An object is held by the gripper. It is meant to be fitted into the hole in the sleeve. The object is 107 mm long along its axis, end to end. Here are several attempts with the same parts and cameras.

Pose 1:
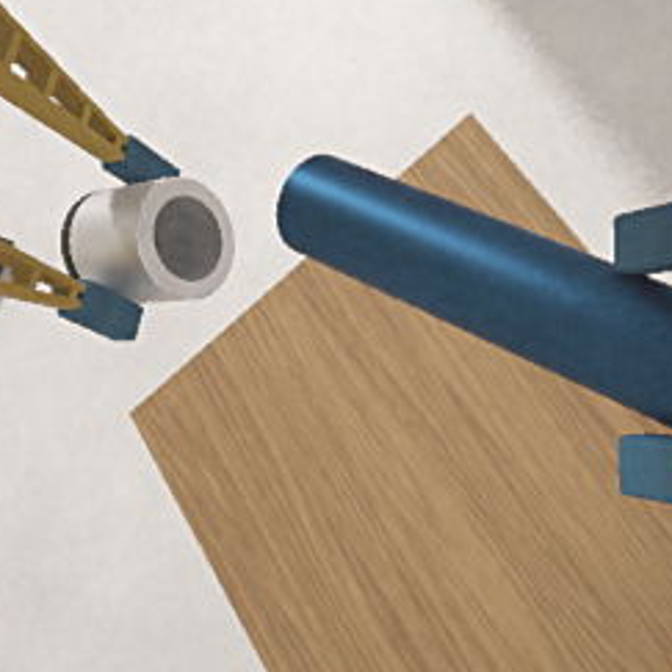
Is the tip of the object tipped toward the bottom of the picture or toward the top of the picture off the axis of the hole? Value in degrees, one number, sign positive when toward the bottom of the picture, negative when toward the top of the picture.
-22.7
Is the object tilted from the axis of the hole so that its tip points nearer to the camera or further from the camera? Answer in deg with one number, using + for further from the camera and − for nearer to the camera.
+5.6
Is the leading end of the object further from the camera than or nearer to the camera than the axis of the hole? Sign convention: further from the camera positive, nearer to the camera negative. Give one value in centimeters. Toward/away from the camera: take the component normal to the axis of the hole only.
-1.37
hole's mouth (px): [189, 238]

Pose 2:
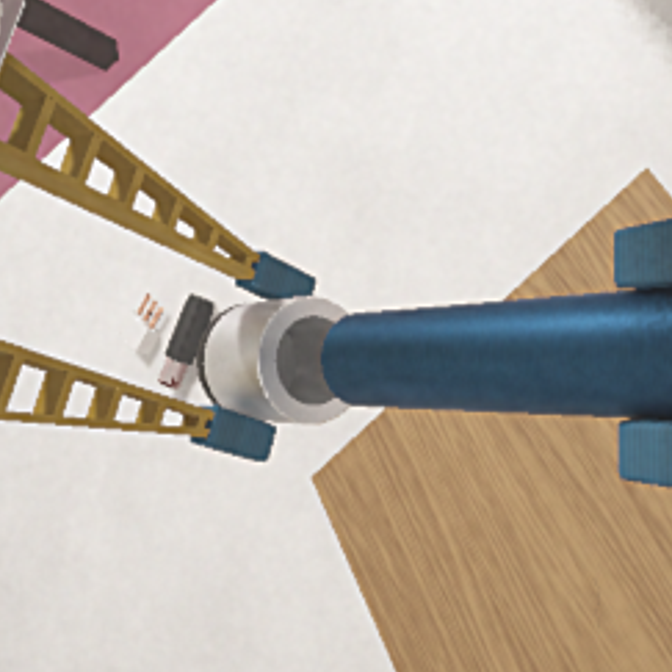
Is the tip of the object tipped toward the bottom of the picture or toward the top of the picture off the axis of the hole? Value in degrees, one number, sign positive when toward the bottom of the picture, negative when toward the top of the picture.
0.0
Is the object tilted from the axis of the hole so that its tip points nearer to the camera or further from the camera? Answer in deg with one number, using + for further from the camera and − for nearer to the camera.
0.0
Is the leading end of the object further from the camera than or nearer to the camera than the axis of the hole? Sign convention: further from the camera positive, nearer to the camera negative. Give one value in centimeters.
0.00
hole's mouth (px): [315, 360]

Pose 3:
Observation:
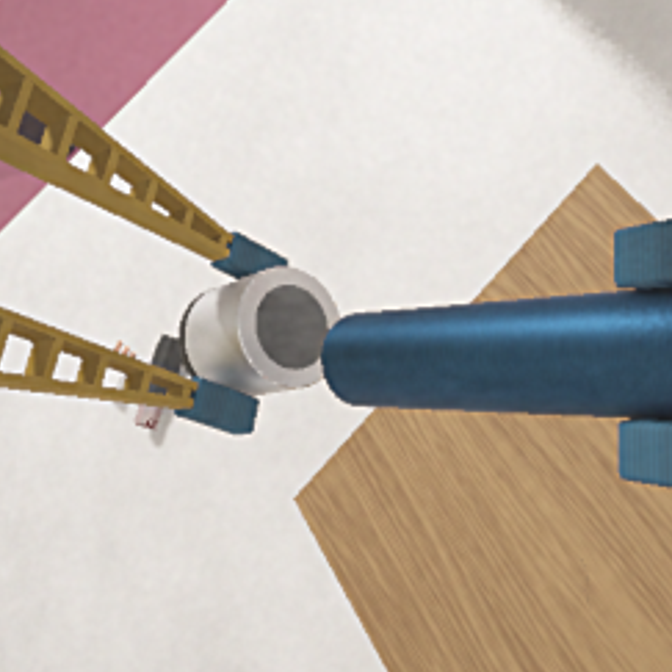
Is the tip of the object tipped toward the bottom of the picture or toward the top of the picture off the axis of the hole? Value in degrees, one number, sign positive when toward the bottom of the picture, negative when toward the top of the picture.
-5.9
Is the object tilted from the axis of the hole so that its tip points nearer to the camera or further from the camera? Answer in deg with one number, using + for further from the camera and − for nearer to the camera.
+3.0
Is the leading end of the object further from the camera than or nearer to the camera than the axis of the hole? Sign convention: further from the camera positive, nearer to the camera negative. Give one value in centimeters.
-0.42
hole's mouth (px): [293, 327]

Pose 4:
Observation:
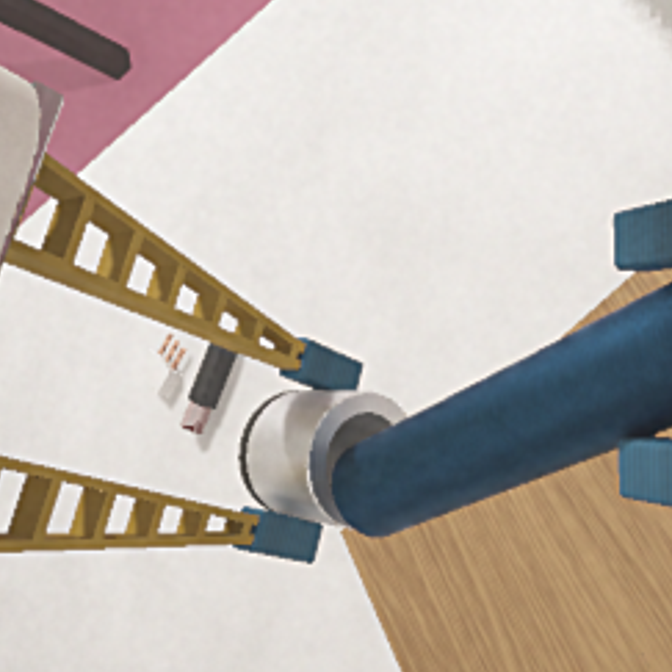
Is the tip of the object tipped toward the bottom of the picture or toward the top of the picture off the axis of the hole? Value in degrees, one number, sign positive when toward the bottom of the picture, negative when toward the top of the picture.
+19.8
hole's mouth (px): [366, 460]

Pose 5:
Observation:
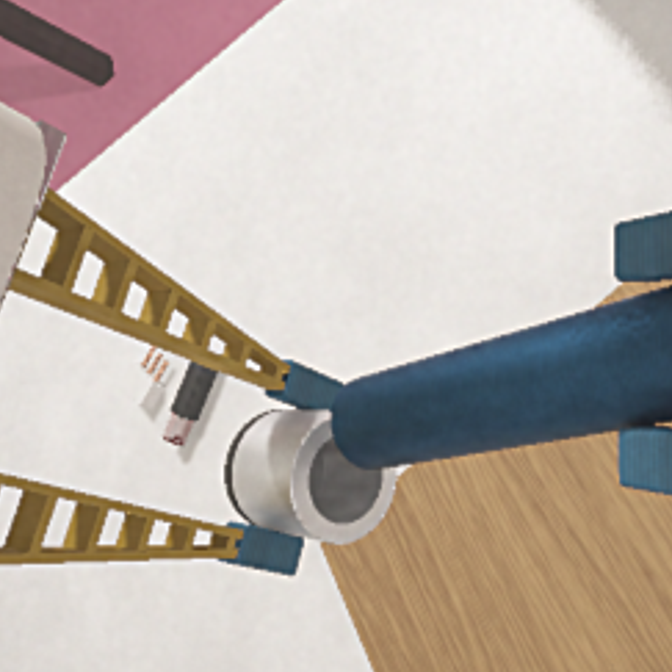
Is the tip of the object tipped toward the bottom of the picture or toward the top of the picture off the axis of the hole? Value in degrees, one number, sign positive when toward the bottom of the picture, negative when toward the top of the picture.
+9.4
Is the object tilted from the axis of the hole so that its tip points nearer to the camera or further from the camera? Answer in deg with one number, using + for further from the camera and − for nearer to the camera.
+3.6
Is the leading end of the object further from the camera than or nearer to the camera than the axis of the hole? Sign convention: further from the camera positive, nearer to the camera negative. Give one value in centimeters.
-0.42
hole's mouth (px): [347, 478]

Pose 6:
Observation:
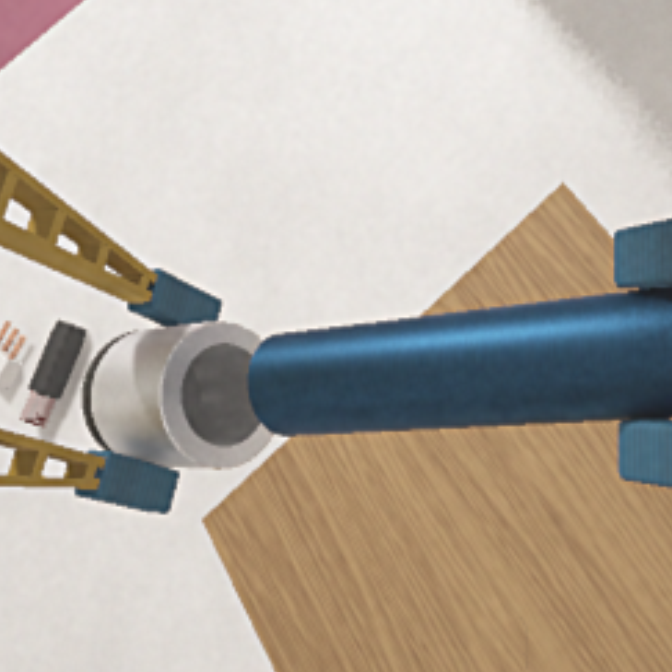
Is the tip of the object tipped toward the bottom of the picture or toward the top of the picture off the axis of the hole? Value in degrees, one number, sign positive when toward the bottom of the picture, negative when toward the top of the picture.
+1.9
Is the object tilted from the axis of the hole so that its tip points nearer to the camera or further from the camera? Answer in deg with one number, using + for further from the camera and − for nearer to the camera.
-8.6
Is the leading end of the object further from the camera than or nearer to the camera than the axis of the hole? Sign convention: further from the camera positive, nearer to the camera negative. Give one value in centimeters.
+0.59
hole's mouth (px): [226, 394]

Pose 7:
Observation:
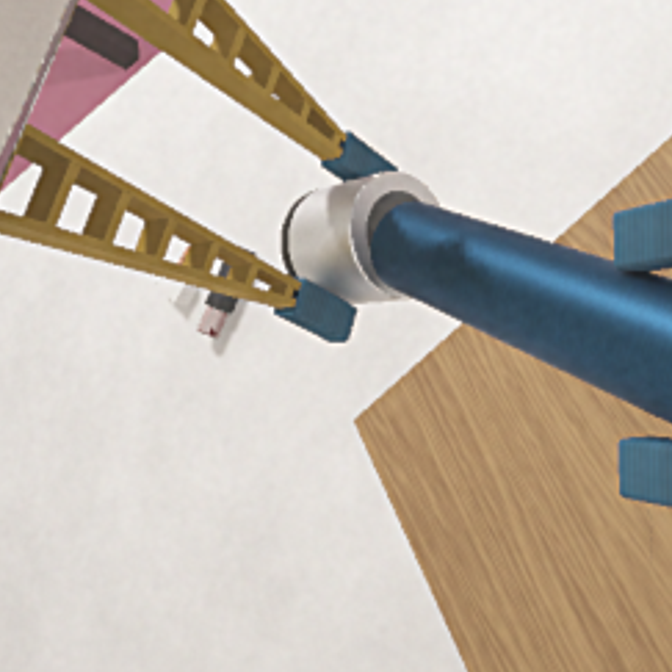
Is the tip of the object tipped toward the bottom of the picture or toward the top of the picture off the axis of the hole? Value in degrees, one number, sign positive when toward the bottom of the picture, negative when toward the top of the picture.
-15.3
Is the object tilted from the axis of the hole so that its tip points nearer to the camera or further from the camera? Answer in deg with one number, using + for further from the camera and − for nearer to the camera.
+12.7
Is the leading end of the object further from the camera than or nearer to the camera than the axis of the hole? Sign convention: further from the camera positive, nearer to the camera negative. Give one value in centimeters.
-0.42
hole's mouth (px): [402, 235]

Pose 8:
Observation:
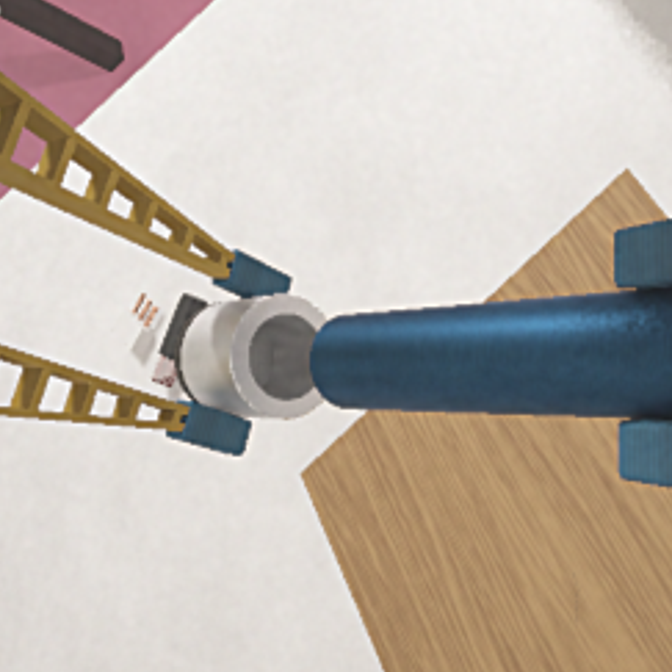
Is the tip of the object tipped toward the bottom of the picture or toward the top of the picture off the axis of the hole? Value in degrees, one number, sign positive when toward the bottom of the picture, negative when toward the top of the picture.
+0.3
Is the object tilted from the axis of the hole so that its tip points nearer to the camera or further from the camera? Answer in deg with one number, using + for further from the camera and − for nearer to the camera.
-3.0
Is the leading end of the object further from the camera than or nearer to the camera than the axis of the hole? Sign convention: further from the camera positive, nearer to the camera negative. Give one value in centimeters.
-0.16
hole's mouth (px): [287, 356]
